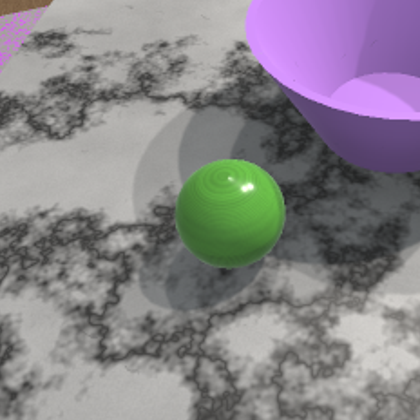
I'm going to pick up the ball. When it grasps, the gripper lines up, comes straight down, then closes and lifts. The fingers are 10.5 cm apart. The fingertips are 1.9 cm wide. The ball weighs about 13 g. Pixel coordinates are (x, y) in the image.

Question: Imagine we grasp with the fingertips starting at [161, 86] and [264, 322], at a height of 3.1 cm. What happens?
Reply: It slips out of the fingers as they lift.
